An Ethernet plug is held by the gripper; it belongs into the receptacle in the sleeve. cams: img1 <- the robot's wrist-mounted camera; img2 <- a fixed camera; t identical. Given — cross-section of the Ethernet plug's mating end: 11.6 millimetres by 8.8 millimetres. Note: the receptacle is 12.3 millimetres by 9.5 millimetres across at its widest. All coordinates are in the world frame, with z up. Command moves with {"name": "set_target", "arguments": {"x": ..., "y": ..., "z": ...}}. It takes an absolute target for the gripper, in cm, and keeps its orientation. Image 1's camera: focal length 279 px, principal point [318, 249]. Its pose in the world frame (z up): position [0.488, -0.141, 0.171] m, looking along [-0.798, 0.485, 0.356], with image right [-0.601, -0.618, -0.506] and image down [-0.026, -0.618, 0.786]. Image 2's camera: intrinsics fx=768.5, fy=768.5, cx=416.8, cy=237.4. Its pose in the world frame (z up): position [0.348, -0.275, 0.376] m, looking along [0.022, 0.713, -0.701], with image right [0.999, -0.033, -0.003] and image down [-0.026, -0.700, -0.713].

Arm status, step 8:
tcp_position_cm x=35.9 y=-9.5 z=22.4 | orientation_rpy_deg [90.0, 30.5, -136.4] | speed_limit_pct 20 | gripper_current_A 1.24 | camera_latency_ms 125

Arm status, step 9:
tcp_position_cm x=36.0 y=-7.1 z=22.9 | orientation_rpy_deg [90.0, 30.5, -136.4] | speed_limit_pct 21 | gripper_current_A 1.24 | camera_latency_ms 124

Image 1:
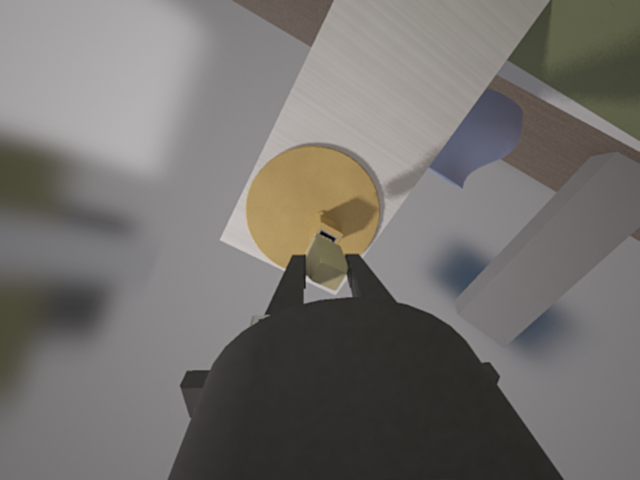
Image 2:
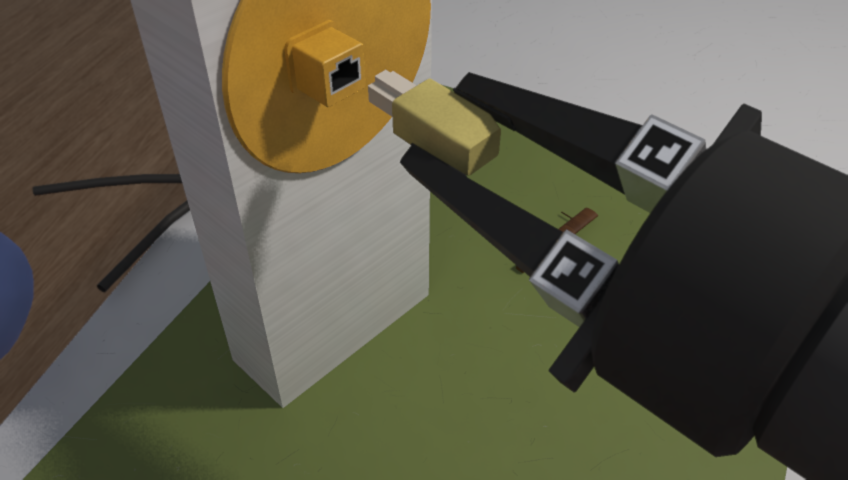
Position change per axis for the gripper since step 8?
x=0.1 y=2.4 z=0.5
